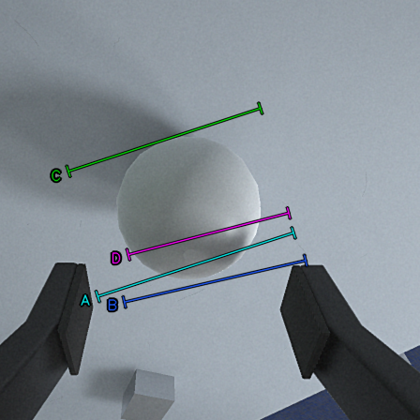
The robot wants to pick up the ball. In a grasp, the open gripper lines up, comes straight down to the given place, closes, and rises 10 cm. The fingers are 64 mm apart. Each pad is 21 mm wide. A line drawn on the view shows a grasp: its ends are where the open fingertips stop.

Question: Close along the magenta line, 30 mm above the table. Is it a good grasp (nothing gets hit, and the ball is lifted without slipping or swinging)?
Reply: Yes.
